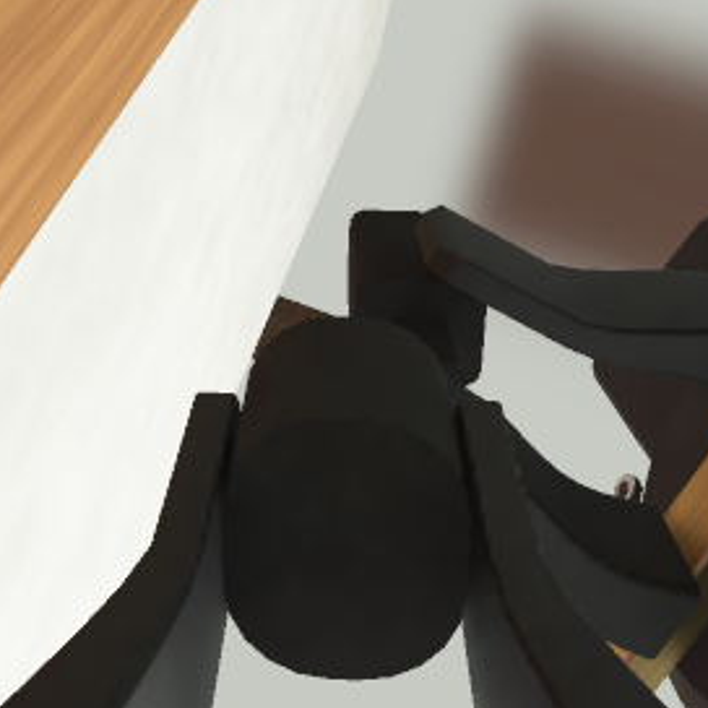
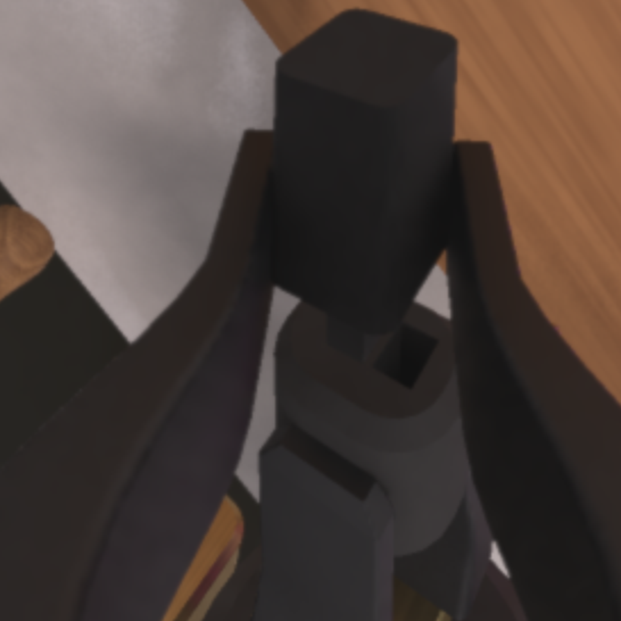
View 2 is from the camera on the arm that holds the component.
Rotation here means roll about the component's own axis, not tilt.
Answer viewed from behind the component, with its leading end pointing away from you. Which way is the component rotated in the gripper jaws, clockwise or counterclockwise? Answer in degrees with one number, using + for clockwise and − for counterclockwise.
28
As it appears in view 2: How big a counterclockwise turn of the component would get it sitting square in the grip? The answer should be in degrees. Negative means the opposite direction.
28
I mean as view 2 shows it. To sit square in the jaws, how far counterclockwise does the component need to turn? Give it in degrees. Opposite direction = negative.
28
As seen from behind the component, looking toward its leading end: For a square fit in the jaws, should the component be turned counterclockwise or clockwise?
counterclockwise
